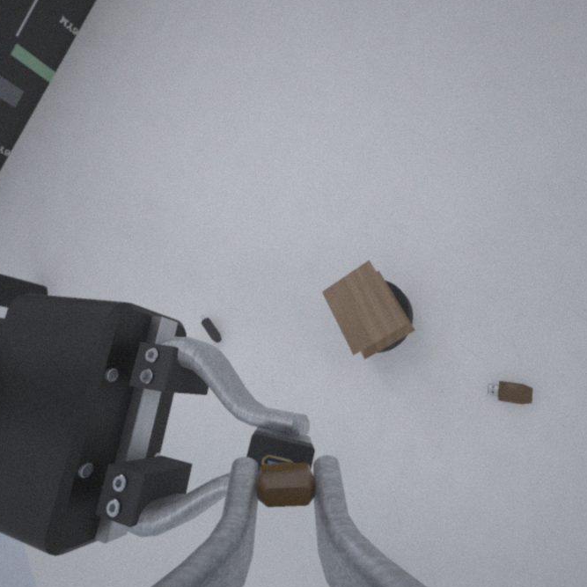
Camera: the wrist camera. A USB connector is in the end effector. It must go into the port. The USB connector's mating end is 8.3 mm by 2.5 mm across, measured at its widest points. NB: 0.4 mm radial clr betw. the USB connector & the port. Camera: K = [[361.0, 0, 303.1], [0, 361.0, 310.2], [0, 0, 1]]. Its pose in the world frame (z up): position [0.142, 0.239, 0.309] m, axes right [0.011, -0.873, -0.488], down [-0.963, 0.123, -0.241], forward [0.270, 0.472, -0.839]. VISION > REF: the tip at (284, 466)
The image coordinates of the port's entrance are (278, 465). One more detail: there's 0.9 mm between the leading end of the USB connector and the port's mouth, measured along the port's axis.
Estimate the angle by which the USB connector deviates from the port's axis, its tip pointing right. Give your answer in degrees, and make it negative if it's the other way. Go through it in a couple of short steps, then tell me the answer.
Tip at (284, 466)
20 mm back along its center line: (286, 486)
If it were straight, that would be at (283, 485)
The difference has a component of 3.2 px right
At about 4.0 px/mm, that's 3.2 / 4.0 = 0.8 mm
Its back end leans asin(0.8 / 20) = 2° that way, so its tip points left
Answer: -2
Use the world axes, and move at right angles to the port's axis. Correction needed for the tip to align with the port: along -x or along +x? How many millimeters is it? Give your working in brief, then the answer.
Move right ≈ -1.8 mm, along [0.01, -0.85, -0.52]
Move down in the image ≈ -0.3 mm, along [-1.00, 0.03, -0.08]
x: -1.8 × 0.01 + -0.3 × -1.0 = 0.3 mm
Answer: +x, 0.3 mm
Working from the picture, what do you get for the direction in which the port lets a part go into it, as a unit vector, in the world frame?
[0.09, 0.52, -0.85]
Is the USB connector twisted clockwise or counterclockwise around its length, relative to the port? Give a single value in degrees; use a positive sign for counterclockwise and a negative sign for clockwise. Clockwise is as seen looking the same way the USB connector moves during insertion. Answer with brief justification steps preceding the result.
Across its tip, its midline runs from (270, 467) to (297, 466)
Matched to the port, that would run from (270, 463) to (297, 469)
So it's rolled about 14° counterclockwise
Answer: +14
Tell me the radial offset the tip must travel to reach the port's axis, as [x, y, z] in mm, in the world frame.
[0.3, 1.5, 0.9]
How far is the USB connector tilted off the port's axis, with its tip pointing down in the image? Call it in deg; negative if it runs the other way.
-1
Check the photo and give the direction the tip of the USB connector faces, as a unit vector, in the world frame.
[0.10, 0.56, -0.83]
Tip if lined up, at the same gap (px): (278, 465)
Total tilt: 2 deg
